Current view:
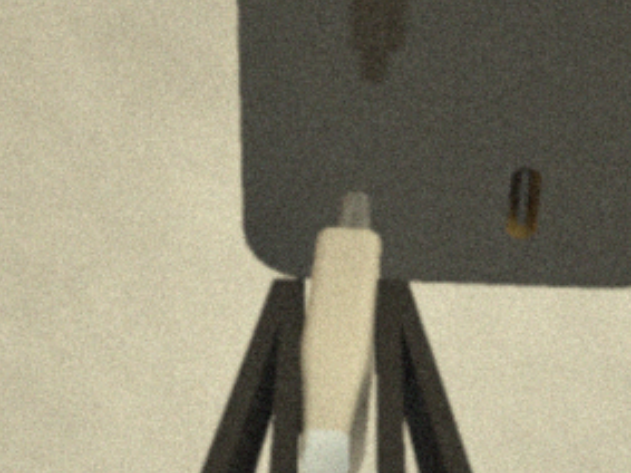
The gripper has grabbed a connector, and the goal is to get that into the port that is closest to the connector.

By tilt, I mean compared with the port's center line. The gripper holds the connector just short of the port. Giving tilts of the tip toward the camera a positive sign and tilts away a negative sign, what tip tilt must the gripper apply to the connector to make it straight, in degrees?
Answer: -3°
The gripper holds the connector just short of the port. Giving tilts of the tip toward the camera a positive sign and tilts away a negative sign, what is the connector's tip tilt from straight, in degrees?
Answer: +3°
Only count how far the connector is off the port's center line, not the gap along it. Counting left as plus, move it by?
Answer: -15.7 mm
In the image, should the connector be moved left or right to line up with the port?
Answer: Right
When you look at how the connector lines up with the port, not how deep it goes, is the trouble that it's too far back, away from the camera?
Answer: No
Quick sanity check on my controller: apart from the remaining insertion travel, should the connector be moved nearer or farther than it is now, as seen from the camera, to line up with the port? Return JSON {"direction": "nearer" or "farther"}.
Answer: {"direction": "farther"}
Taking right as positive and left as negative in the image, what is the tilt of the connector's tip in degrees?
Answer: 3°
